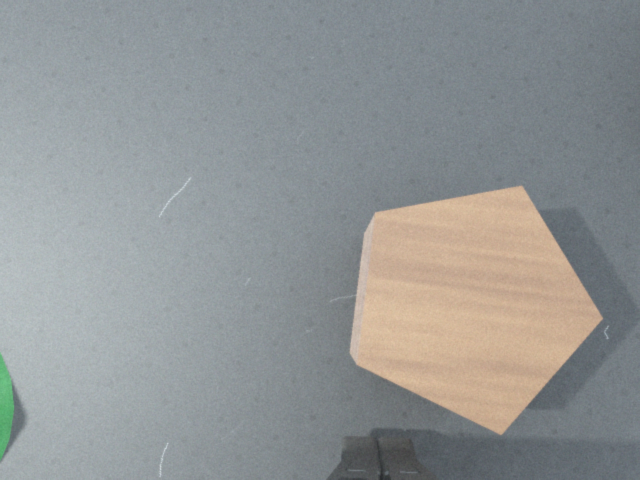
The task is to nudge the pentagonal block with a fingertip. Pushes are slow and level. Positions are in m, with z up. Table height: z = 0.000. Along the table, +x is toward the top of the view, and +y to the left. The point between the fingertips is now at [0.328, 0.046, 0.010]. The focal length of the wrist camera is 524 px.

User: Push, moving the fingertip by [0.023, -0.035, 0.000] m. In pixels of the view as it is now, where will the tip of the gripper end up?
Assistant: [489, 381]

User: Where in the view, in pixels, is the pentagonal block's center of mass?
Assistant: [453, 302]

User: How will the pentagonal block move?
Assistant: It slides, and turns counterclockwise by about 30° (seen from above).
